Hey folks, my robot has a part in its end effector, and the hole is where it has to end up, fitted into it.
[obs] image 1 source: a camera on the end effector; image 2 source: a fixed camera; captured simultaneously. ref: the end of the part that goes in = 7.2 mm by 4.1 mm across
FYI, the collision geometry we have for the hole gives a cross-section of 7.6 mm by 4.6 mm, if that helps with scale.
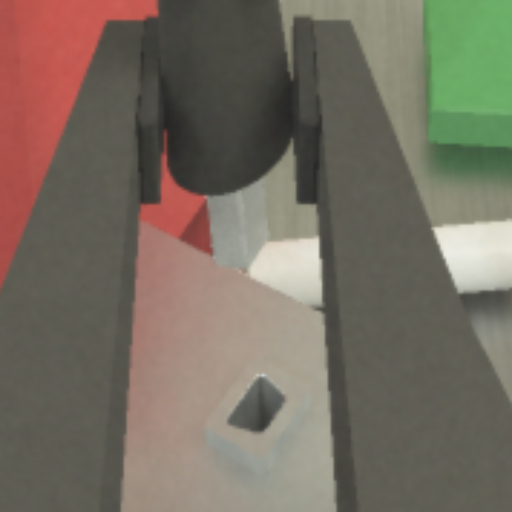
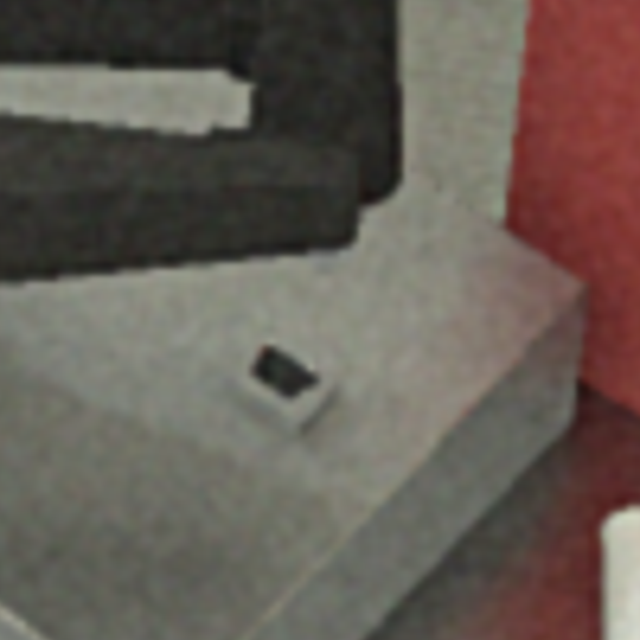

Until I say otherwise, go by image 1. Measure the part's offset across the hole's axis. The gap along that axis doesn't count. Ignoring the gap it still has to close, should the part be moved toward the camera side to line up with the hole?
Yes
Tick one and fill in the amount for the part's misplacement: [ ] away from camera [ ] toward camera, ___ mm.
Away from camera, 3.3 mm
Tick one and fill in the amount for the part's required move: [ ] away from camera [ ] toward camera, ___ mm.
Toward camera, 3.3 mm
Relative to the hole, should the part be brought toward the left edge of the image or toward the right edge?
It should be brought toward the right edge.
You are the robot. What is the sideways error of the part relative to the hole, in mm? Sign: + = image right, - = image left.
-1.5 mm
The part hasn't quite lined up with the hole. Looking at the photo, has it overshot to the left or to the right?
It has overshot to the left.
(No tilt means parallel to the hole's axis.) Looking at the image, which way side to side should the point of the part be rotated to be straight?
Left
